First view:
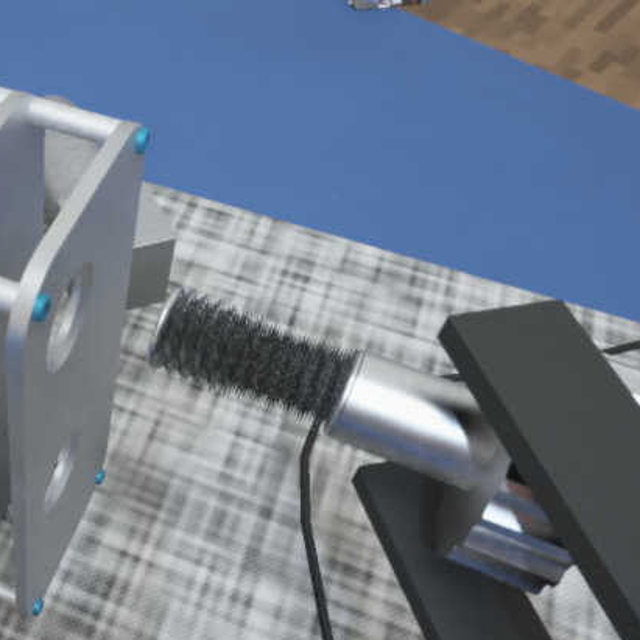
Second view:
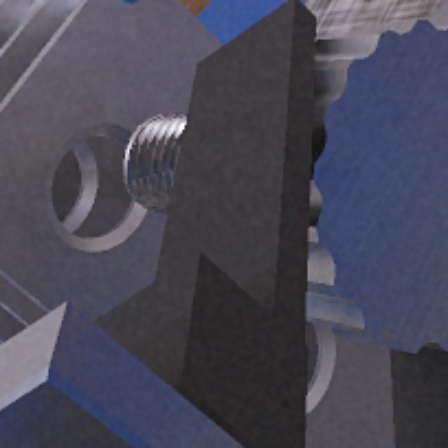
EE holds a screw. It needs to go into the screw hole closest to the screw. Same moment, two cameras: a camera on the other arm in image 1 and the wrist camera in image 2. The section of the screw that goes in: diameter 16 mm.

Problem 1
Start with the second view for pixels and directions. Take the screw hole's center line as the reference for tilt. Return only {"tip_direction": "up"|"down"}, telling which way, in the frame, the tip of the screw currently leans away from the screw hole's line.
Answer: {"tip_direction": "up"}
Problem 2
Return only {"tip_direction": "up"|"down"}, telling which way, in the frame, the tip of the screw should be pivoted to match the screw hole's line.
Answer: {"tip_direction": "down"}
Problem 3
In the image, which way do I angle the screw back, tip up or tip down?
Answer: Tip down
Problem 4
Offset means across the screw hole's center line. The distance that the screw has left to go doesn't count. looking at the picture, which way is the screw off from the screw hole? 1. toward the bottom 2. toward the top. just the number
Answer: 2
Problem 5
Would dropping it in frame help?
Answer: Yes
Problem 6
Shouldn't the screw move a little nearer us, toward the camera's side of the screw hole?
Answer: Yes
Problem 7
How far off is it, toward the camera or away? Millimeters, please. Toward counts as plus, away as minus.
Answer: -3 mm
